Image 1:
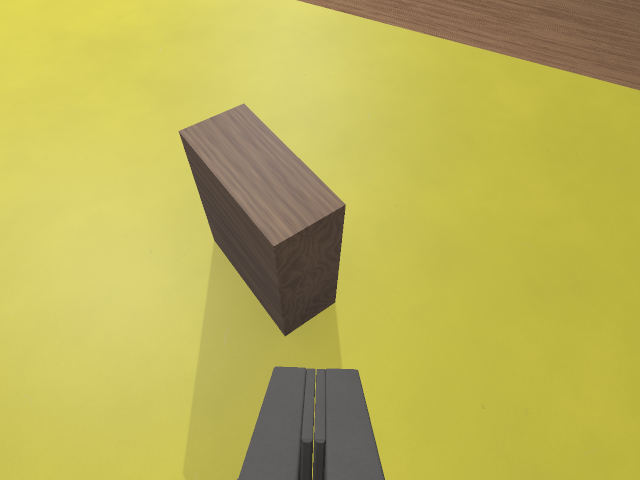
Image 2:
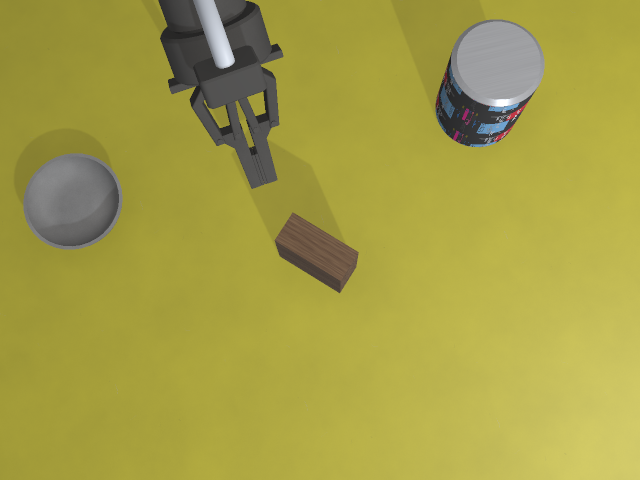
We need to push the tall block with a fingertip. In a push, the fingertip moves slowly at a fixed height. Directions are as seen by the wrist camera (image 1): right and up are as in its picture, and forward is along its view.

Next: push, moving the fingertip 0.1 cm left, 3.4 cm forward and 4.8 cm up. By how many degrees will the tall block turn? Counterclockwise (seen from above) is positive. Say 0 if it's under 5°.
11

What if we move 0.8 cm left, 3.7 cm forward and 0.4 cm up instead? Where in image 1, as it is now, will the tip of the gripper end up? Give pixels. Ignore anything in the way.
[294, 348]

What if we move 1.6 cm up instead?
[315, 340]

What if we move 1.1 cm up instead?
[315, 358]
